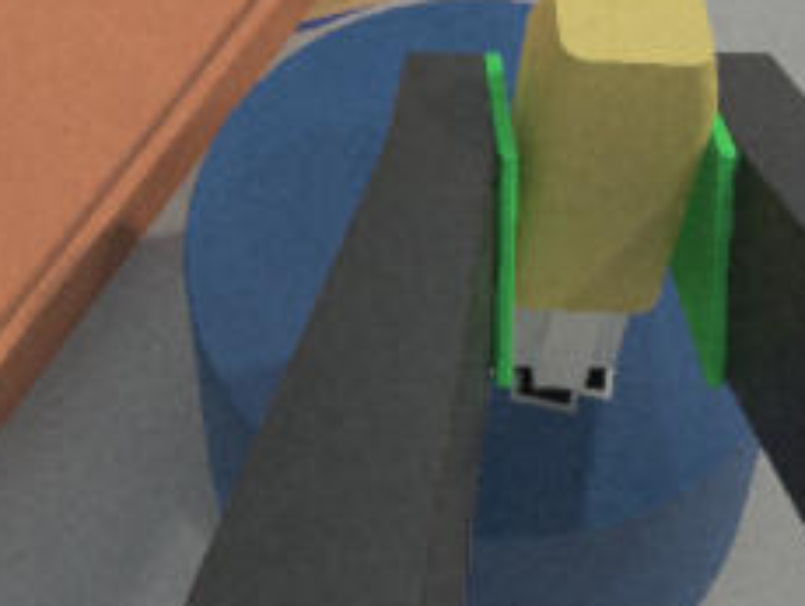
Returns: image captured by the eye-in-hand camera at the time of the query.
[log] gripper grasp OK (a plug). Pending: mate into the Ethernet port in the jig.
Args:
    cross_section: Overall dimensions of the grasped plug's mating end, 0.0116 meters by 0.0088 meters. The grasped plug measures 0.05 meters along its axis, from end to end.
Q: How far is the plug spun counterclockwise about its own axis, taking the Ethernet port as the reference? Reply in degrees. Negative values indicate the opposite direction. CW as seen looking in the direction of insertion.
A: 13
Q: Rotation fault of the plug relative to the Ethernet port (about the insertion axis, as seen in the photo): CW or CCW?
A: CCW
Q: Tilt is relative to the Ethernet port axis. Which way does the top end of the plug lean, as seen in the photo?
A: Right
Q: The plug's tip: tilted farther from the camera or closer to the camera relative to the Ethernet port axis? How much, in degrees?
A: 0°
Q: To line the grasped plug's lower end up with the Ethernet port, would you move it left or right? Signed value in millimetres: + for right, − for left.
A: -0.1
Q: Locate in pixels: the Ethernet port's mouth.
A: [550, 349]
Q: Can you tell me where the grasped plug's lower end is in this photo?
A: [553, 337]
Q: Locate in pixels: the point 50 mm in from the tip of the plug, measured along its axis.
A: [632, 14]
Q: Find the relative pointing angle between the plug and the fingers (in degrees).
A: 66°
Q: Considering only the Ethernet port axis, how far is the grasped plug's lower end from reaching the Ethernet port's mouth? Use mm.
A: 2.1 mm
